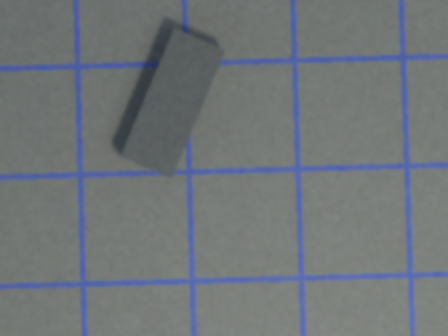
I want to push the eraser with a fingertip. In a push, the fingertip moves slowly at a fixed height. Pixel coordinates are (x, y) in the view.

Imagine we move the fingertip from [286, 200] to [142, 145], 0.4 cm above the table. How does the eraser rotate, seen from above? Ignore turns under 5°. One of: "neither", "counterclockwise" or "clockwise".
clockwise
